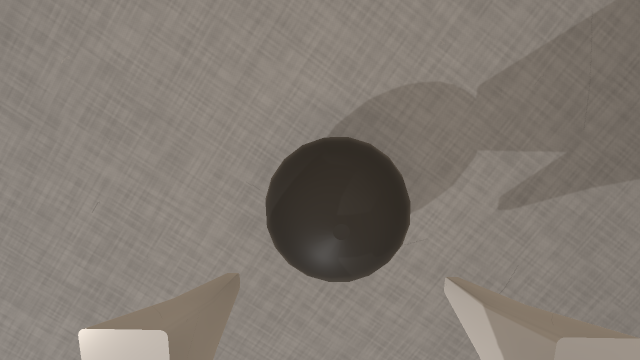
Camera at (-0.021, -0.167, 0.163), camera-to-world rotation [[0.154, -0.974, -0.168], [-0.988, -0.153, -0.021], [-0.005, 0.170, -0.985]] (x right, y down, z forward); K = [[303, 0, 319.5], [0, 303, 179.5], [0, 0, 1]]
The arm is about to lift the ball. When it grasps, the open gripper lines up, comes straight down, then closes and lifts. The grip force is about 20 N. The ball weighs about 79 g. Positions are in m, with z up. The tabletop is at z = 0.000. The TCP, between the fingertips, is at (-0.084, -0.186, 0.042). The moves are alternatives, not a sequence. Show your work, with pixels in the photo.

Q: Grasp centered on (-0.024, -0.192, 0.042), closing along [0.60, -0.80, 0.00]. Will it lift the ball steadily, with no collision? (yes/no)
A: Open fingertips: (286, 196) and (485, 91)
Their height above the table: 0.042 m
Way in: a finger hits the ball at (286, 211).
Answer: no

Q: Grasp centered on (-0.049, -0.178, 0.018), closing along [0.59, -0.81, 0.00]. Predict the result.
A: Open fingertips: (257, 228) and (417, 147)
Their height above the table: 0.018 m
Way in: clear.
The fingers overlap it by 0.045 m from their tips.
Width at the pads: 0.062 m
Once gripped, the pads press on it head-on.
Weight: about 79 g
Center of mass: (336, 207), 0.005 m horizontally from the middle of where it's gripped
The pads can hold that.
Answer: It's held firmly, and lifts cleanly.

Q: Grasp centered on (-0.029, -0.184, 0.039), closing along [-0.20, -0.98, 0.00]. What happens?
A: Open fingertips: (257, 115) and (457, 190)
Their height above the table: 0.039 m
Way in: clear.
The fingers overlap it by 0.014 m from their tips.
They only catch its edge, so the first finger pushes it aside.
Answer: A finger catches its edge, and pushes it aside.

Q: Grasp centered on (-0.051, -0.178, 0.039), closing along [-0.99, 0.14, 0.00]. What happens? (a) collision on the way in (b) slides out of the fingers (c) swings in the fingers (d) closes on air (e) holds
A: Open fingertips: (305, 296) and (368, 101)
Their height above the table: 0.039 m
Way in: clear.
The fingers overlap it by 0.024 m from their tips.
Width at the pads: 0.060 m
Once gripped, the pads press on it about 10° from head-on.
Weight: about 79 g
Center of mass: (336, 207), 0.002 m horizontally from the middle of where it's gripped
The pads can hold that.
Answer: e
